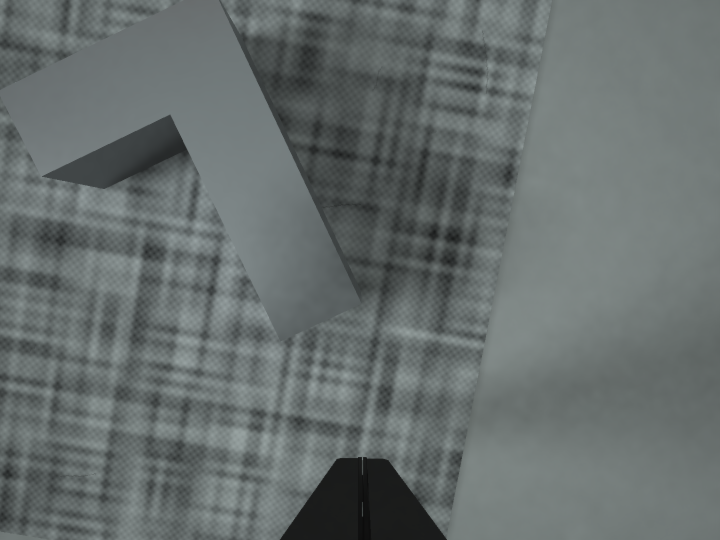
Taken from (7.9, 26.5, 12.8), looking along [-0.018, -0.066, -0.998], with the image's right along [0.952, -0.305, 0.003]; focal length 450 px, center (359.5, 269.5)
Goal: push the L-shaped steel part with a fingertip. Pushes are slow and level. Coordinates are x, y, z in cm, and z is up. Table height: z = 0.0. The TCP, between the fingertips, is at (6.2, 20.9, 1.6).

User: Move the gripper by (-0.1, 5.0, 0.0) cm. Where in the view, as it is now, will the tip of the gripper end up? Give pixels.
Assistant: (296, 285)

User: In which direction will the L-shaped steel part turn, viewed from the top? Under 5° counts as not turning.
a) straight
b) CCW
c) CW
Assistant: a
